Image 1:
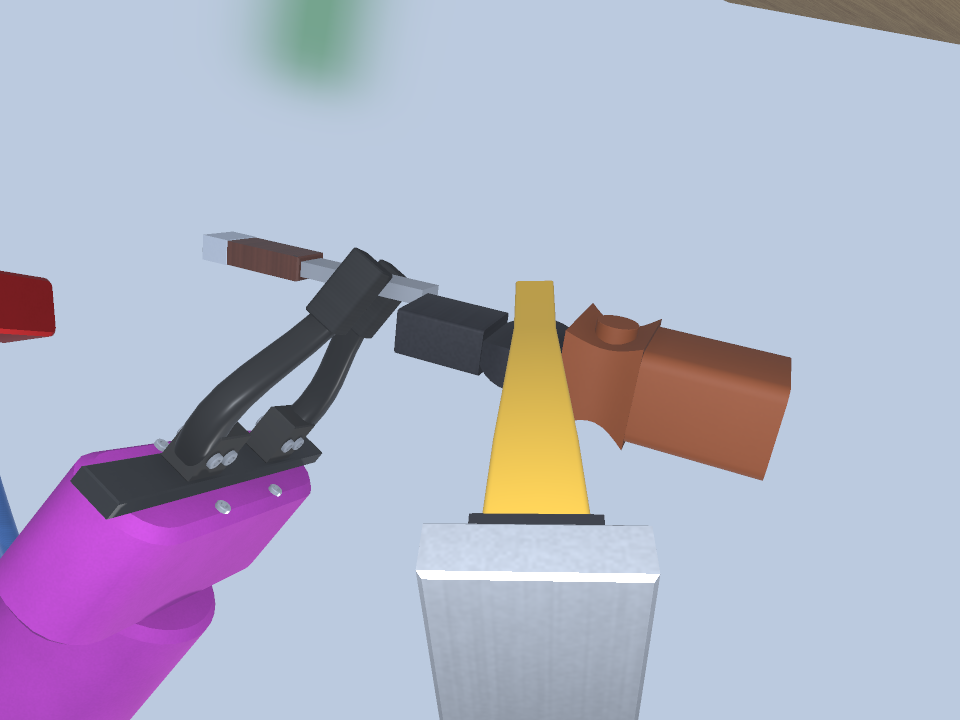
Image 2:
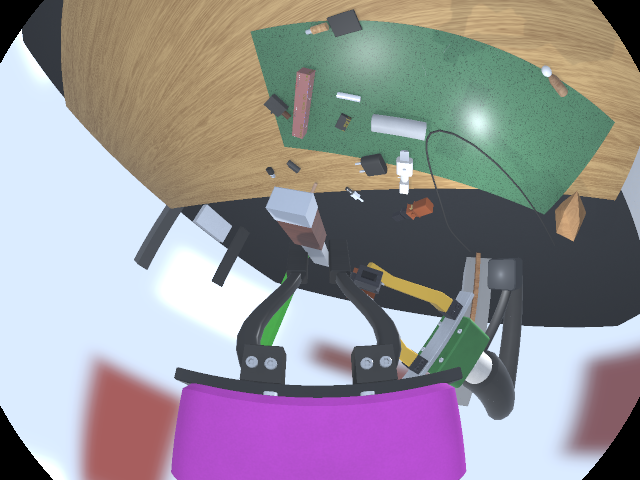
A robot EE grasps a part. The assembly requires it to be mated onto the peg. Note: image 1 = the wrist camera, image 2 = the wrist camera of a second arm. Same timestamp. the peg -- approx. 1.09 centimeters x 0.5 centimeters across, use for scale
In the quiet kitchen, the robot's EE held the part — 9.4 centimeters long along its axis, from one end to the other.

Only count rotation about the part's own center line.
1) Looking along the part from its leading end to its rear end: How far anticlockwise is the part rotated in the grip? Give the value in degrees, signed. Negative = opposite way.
17
